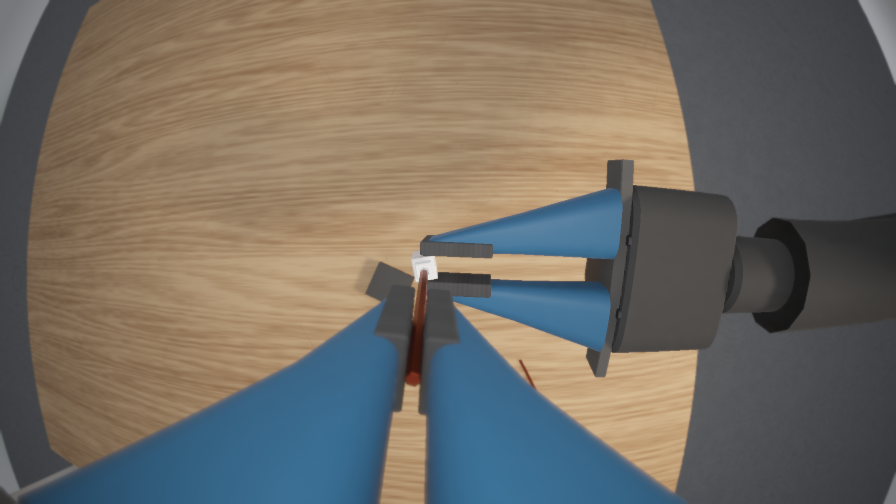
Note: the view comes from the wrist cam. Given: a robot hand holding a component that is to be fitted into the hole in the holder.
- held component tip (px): (424, 273)
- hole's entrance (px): (424, 272)
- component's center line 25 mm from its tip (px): (422, 290)
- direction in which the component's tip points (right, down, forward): [-0.04, -0.19, 0.98]

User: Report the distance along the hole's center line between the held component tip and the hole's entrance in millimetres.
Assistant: Can't tell exactly from nearly end-on: roughly 1 to 17 mm. A side view would help.
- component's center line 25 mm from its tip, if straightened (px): (422, 291)
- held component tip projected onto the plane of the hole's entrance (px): (424, 271)

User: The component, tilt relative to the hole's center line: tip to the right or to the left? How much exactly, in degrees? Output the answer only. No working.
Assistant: 0 deg

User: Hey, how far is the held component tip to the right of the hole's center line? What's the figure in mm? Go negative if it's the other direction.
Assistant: 0

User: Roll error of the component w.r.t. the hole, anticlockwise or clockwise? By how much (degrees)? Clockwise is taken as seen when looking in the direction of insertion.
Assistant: Can't tell exactly from this view: probably between 24 deg clockwise and 6 deg anticlockwise. A closer look or another angle would help.
